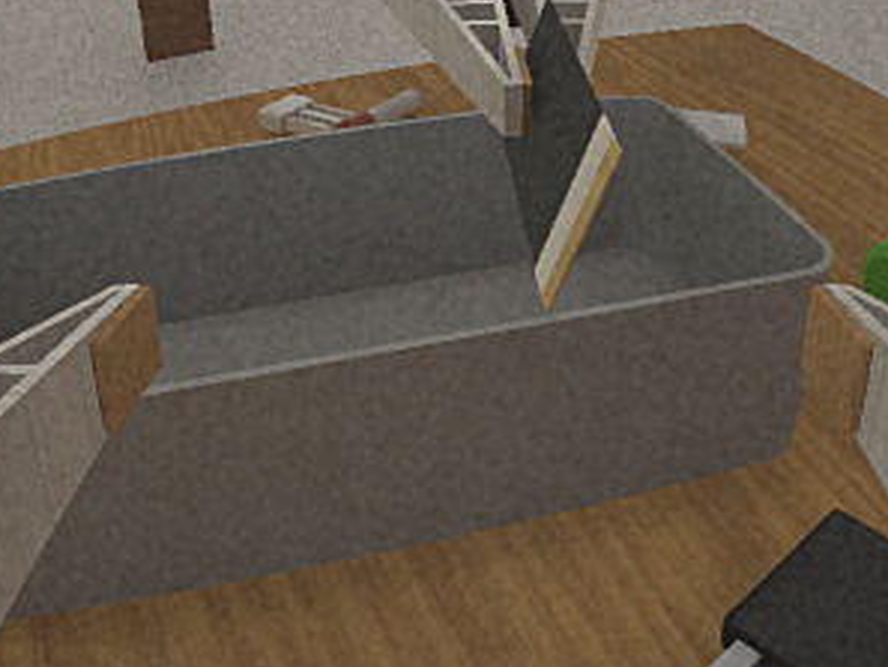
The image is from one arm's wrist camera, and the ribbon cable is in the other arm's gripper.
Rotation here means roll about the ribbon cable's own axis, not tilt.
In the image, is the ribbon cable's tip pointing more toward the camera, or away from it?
Toward
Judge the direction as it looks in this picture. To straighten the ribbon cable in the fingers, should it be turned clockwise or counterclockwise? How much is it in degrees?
18° counterclockwise
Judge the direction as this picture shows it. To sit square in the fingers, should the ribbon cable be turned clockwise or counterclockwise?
Counterclockwise
